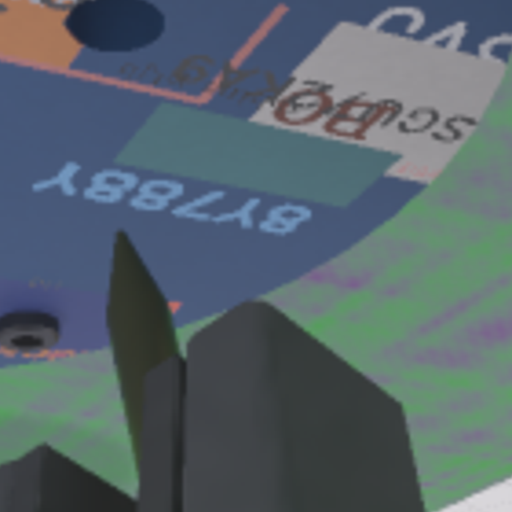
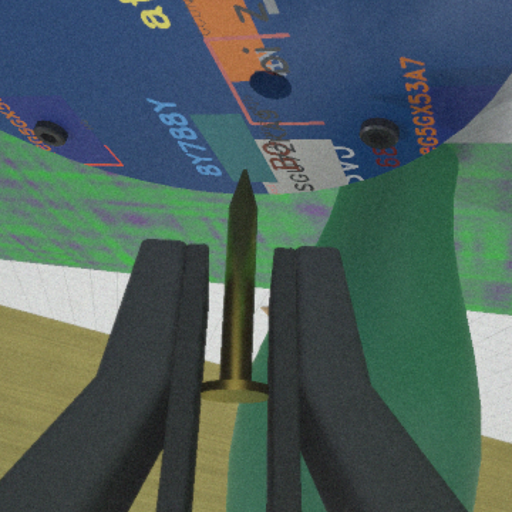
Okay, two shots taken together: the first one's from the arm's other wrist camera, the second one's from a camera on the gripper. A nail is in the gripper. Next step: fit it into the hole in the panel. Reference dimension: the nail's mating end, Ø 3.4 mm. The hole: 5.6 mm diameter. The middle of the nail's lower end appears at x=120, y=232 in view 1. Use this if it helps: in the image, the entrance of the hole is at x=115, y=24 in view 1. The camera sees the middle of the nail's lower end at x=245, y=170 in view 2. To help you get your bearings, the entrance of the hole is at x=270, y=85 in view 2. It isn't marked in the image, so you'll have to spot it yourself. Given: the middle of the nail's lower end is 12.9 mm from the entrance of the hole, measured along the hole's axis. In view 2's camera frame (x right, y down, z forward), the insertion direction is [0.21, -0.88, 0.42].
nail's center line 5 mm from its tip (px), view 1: x=137, y=311
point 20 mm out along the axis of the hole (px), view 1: x=127, y=356
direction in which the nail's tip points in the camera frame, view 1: [-0.23, -0.86, 0.46]
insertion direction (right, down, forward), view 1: [-0.07, -0.93, 0.37]
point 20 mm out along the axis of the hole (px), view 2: x=232, y=222
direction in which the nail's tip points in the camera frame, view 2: [0.02, -0.92, 0.40]
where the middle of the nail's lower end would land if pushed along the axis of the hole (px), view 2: x=268, y=85
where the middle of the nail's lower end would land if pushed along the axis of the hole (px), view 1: x=113, y=25
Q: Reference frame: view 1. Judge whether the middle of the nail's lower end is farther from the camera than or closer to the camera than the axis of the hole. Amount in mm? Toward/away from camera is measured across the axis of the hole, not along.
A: farther, 0.1 mm
